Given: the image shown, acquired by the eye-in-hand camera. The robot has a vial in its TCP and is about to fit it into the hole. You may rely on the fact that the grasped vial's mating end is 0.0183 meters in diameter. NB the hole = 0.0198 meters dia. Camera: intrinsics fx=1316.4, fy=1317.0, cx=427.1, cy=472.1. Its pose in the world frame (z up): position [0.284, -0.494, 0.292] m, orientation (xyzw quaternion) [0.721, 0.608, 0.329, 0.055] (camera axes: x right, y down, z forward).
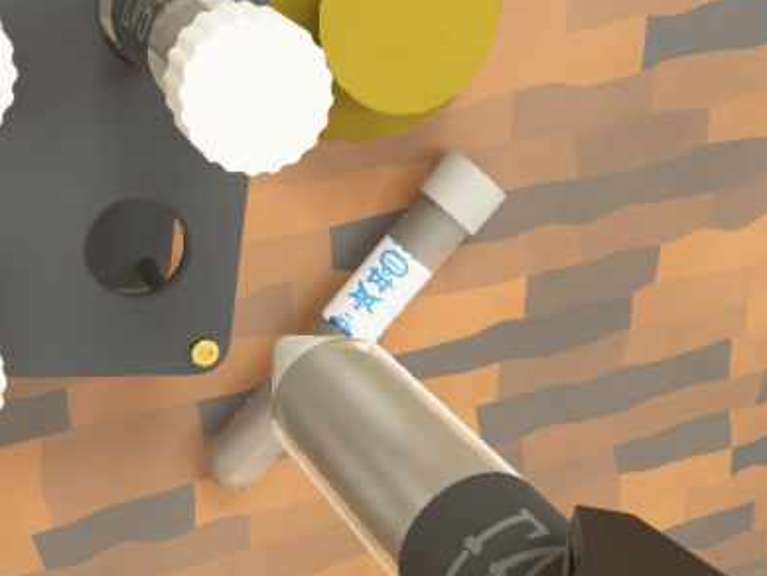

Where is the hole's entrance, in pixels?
(137, 250)

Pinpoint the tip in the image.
(288, 350)

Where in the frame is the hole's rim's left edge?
(85, 258)

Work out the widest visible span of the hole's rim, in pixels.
103

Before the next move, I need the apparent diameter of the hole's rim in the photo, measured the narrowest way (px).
96

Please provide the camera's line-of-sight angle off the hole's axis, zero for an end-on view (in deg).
24

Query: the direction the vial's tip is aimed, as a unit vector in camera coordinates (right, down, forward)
[-0.46, -0.47, 0.75]

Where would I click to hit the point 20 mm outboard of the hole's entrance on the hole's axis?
(162, 288)

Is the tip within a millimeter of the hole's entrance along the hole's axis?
No

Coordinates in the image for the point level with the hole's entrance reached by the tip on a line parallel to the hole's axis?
(148, 174)

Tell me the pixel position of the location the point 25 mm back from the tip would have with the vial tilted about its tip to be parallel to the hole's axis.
(352, 431)

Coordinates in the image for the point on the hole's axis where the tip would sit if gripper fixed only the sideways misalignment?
(268, 445)

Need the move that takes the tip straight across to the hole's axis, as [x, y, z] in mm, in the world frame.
[14.4, -4.6, 0.0]

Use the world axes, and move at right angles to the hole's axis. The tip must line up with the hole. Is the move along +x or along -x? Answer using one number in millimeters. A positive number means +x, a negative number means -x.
14.4

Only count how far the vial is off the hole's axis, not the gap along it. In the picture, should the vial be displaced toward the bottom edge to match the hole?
Yes

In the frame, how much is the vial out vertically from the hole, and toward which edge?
14.6 mm, toward the top edge

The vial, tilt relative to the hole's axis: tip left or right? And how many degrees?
4 degrees left

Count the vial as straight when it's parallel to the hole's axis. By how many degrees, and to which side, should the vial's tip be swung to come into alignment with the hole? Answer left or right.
4 degrees, right

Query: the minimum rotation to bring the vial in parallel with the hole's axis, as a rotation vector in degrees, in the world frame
[4, -1, 0]

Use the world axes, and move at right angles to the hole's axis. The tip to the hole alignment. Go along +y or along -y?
-y

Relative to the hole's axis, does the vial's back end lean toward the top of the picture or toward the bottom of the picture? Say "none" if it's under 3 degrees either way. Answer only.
none

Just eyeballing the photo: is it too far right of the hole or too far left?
It's too far right.

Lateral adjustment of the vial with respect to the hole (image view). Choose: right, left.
Left
